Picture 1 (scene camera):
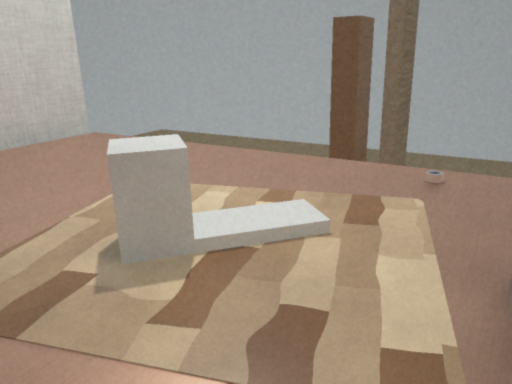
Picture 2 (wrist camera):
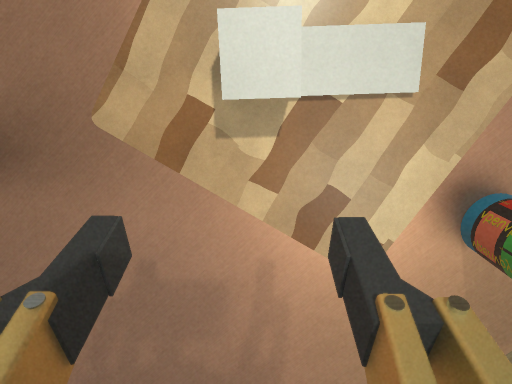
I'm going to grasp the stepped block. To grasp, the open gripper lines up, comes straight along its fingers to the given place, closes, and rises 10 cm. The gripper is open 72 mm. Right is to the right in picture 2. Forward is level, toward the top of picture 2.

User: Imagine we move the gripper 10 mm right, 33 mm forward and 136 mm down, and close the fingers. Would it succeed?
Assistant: No.

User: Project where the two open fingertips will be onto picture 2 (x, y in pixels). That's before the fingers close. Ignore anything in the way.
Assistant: (208, 116) and (307, 116)

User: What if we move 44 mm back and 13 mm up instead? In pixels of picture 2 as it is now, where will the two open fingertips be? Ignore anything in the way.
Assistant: (127, 365) and (330, 366)

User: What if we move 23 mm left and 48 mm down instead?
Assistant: (118, 195) and (263, 196)

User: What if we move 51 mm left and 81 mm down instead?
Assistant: (94, 178) and (215, 179)

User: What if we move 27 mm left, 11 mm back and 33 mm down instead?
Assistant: (99, 229) and (255, 230)
